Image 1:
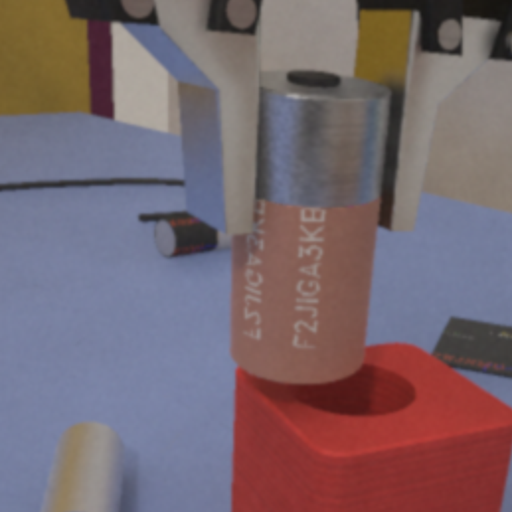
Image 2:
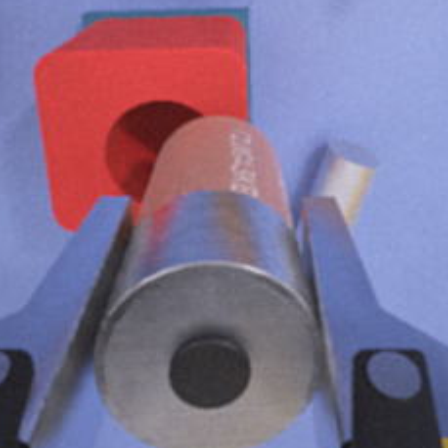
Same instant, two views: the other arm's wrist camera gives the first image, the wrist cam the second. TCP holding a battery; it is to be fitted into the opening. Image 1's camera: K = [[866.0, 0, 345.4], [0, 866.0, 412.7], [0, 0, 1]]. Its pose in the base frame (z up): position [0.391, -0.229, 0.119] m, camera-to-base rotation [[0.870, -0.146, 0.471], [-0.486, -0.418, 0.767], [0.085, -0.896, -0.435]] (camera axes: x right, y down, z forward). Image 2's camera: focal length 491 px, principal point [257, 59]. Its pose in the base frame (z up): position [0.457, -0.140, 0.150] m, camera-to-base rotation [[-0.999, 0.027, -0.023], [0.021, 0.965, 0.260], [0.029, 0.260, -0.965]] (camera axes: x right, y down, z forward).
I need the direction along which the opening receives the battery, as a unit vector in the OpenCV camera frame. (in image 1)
[-0.09, 0.90, 0.43]
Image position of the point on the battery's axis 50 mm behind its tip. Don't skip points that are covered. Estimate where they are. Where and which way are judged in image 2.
[210, 367]
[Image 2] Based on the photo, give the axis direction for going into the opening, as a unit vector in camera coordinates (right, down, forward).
[-0.03, -0.26, 0.97]
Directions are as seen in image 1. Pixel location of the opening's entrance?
[350, 386]
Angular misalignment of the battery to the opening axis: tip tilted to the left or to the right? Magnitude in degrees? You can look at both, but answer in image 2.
Left, 1 degree
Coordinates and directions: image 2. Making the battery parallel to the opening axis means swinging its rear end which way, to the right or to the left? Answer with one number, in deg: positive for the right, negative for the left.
-1
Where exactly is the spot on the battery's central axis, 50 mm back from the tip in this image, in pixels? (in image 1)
[313, 82]
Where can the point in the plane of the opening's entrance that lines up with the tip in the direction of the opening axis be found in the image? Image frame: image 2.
[219, 155]
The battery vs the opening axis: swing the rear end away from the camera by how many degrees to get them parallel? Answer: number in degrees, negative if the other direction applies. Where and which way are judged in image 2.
3
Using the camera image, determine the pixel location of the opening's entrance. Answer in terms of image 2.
[164, 155]
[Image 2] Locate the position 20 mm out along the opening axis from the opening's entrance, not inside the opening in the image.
[147, 203]
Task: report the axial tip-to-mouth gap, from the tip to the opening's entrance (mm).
8.7 mm
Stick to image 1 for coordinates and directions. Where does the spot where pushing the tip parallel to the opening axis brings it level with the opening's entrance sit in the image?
[294, 394]
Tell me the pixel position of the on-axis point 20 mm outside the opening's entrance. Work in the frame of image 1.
[359, 293]
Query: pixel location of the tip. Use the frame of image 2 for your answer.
[218, 173]
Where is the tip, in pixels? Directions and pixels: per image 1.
[297, 354]
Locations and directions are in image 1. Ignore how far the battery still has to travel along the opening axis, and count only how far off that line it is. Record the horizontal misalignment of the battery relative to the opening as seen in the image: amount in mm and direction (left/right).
11.2 mm left
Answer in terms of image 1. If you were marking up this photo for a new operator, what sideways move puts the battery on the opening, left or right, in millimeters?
Right, 11.2 mm
